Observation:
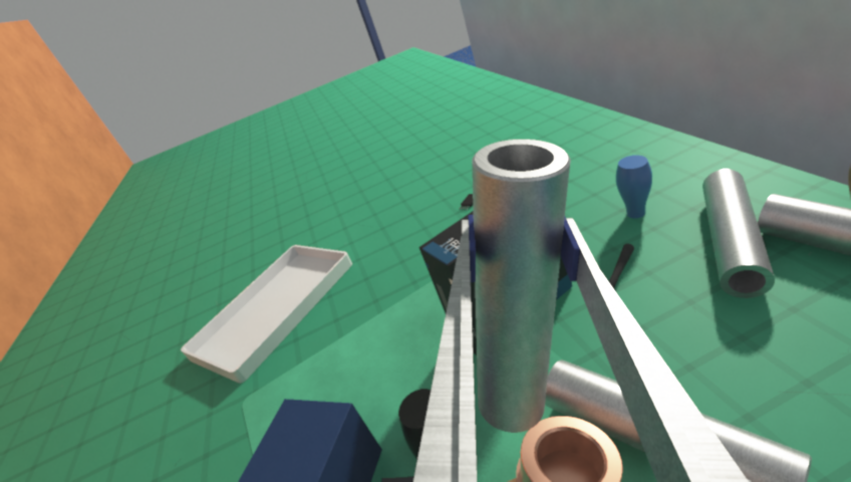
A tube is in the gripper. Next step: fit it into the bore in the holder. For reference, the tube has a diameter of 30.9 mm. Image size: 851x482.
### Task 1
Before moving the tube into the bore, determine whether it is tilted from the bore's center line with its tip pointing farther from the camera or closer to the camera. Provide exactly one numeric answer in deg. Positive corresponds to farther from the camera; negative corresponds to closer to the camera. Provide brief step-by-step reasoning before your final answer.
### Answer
If it were straight, the tube would be seen about 41° from end-on
It's seen about 36° from end-on
Its tail end leans 41 - 36 = 5° closer to the camera, so its tip points farther from the camera
So: 5
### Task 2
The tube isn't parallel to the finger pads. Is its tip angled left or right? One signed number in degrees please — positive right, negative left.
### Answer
1
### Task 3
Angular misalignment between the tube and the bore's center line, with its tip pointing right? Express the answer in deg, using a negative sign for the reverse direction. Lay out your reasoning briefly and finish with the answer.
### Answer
Tip at [510, 403]
50 mm back along its center line: [513, 326]
If it were straight, that would be at [510, 320]
The difference has a component of 3.7 px right
At about 2.45 px/mm, that's 3.7 / 2.45 = 1.5 mm
Its tail end leans asin(1.5 / 50) = 2° that way, so its tip points left
So: -2
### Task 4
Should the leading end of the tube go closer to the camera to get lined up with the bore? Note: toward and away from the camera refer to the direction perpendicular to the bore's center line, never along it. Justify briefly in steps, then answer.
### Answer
Tip at [510, 403], bore at [570, 456]
Gap along the axis ≈ 28.5 mm
Pushed straight in, it lands at [510, 441]
Its miss has a component of 4.6 px farther from the camera
Scale that way ≈ 1.78 px/mm
Offset = 4.6 / 1.78 = 2.6 mm
So: Yes
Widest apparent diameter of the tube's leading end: 67 px
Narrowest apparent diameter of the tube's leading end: 55 px
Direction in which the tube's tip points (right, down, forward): [0.08, 0.82, 0.56]
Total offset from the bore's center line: 28.7 mm
